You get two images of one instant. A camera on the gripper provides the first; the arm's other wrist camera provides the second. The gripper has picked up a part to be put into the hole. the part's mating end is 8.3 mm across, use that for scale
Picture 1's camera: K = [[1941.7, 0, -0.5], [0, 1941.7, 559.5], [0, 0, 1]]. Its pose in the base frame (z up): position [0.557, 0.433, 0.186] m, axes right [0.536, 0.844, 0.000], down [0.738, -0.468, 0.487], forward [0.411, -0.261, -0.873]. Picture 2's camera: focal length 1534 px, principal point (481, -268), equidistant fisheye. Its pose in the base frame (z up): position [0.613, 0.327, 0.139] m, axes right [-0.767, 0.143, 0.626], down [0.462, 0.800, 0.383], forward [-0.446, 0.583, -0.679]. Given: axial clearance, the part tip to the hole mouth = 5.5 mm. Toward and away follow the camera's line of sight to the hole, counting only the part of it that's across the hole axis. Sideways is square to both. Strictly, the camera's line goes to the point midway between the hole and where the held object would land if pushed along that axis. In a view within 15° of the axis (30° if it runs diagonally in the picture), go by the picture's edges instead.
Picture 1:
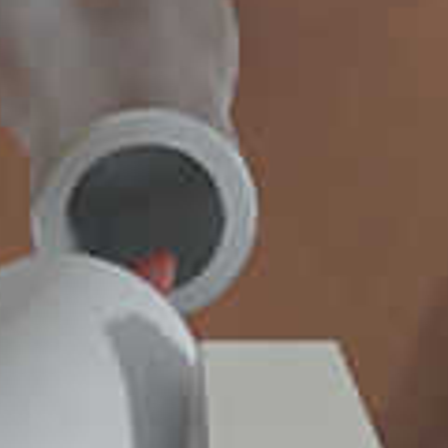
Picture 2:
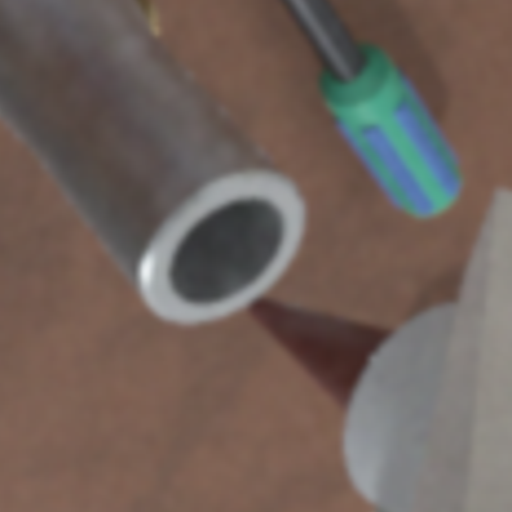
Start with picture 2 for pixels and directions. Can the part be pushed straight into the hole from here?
Not yet. Tilt the part's tail end 12 degrees to the left and 14 degrees further from the camera, pivoting on its leading end. Shift the part 1.0 mm to the right. Then push it straight in.
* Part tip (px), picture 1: (161, 262)
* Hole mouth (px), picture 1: (144, 221)
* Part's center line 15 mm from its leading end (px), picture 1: (93, 354)
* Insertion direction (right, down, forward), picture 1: [0.00, -0.49, 0.87]
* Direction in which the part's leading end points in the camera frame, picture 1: [0.32, -0.46, 0.83]
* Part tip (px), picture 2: (257, 306)
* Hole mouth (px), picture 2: (227, 252)
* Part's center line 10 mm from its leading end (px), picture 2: (343, 357)
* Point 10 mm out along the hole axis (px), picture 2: (302, 336)
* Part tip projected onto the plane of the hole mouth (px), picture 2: (218, 260)
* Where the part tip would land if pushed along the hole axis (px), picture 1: (155, 232)
